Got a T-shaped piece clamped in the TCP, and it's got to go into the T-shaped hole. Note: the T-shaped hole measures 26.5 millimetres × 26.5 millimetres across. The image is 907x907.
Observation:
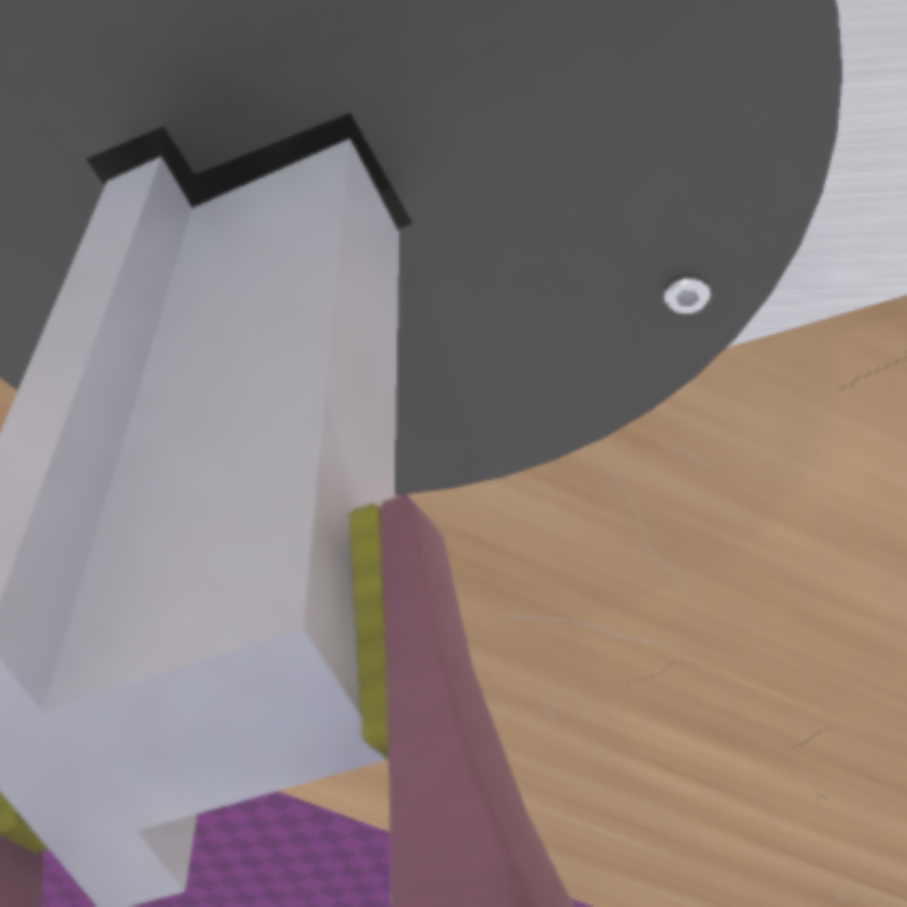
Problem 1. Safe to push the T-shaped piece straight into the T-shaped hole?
Not yet. Tilt the T-shaped piece's back end 9 degrees further from the camera, pivoting on its tip. Then guide it straight in.
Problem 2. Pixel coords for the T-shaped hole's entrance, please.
[263, 214]
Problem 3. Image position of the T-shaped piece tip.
[267, 233]
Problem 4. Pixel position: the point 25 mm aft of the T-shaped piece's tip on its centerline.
[241, 370]
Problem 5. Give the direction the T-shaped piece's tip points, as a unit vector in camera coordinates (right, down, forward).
[0.10, -0.52, 0.85]
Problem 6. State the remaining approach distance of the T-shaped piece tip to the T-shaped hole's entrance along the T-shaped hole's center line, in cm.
0.35 cm
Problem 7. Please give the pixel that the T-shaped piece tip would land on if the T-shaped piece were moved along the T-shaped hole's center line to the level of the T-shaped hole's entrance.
[271, 212]
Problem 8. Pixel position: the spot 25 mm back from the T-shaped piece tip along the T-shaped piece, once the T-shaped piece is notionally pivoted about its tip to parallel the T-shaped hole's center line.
[233, 404]
